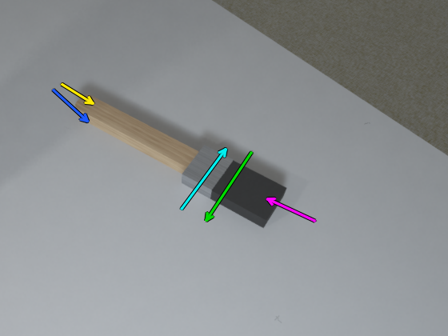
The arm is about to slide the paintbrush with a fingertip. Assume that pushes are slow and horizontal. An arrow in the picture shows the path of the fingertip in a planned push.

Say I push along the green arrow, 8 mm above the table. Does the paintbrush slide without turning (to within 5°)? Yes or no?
No
